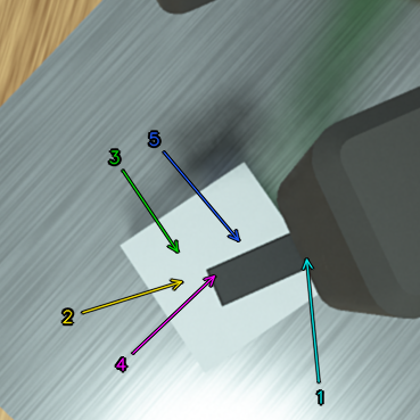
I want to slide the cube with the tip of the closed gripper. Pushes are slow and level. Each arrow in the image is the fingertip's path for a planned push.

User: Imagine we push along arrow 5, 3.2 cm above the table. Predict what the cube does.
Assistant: It slides, and turns clockwise by about 20° (seen from above).
